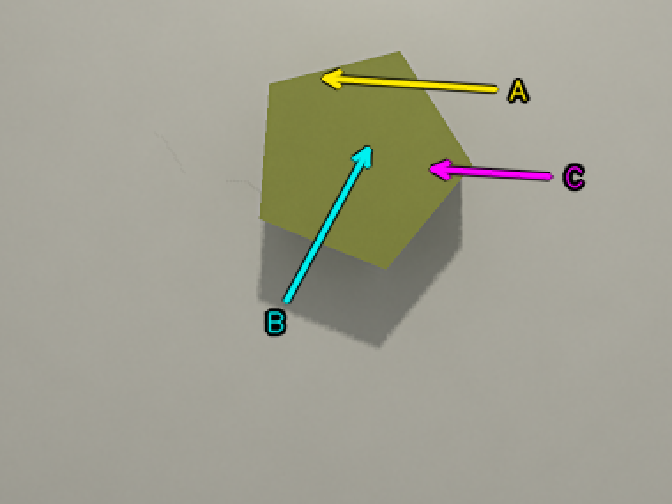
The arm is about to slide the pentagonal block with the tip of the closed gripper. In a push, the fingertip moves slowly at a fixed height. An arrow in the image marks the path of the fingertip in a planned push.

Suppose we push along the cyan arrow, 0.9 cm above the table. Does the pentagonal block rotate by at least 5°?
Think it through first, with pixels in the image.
The push goes from (286, 300) to (367, 149).
In the image, it goes mostly up.
The center of mass is at (358, 161).
The push's line passes through the center of mass.
Pushing up, through the center of mass, slides it with almost no turn.
Answer: No.
